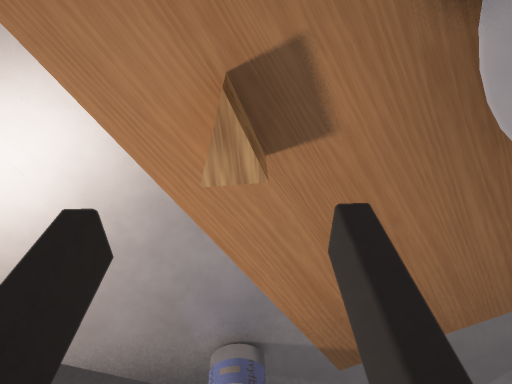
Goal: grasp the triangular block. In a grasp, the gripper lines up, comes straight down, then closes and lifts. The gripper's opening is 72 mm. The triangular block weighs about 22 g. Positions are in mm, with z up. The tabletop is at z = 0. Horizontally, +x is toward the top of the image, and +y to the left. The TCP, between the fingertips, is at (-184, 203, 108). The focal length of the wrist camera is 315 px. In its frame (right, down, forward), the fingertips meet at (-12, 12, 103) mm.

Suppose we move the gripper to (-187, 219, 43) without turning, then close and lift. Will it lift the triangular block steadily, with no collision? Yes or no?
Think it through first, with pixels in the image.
Open fingertips: (124, 153) and (267, 151)
Their height above the table: 43 mm
Way in: clear.
Between the pads: nothing. They close 8 mm short of it.
Answer: No
